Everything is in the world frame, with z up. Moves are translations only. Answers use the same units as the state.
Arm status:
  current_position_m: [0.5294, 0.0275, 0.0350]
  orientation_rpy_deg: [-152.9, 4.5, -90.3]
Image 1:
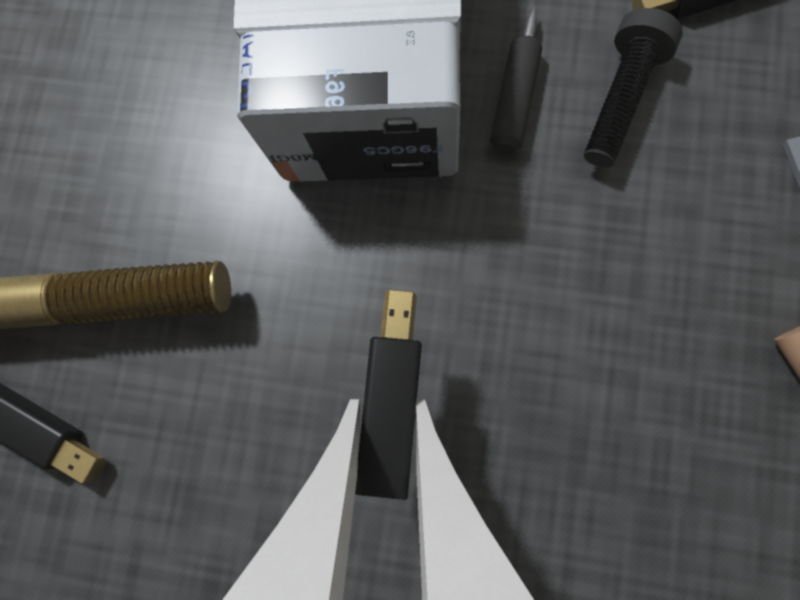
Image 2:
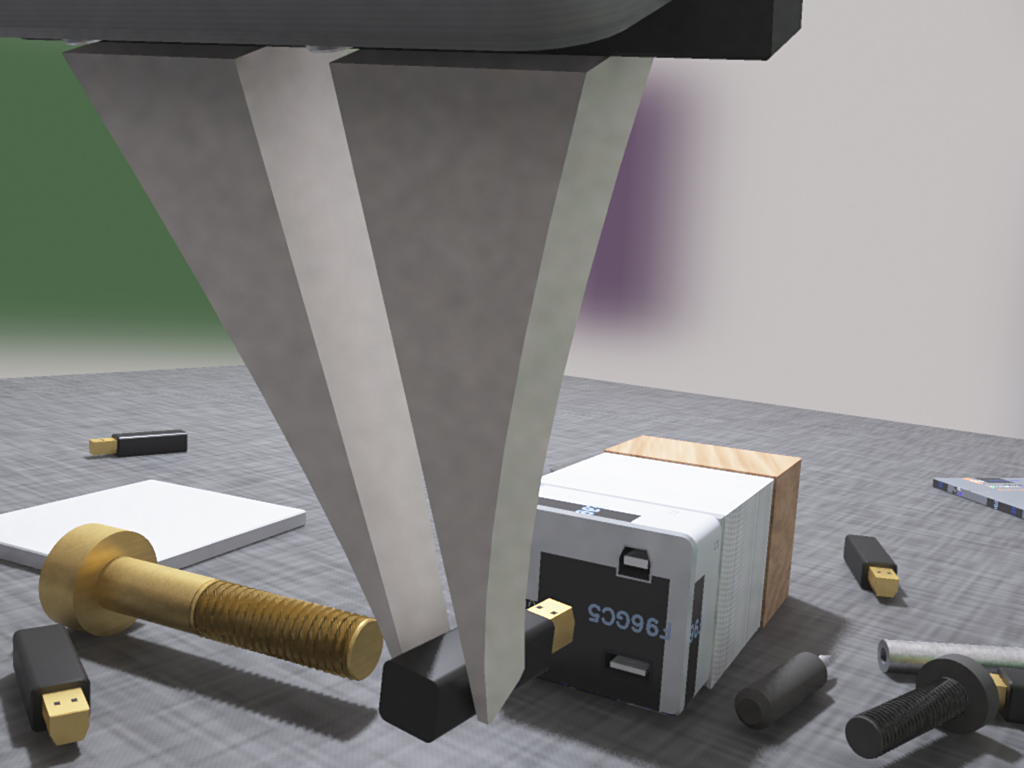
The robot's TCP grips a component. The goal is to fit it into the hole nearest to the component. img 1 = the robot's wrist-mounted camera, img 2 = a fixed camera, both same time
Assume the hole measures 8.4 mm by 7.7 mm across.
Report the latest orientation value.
[-152.9, 4.5, -90.3]
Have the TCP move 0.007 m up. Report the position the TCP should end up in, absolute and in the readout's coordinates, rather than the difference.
[0.5294, 0.0275, 0.0420]
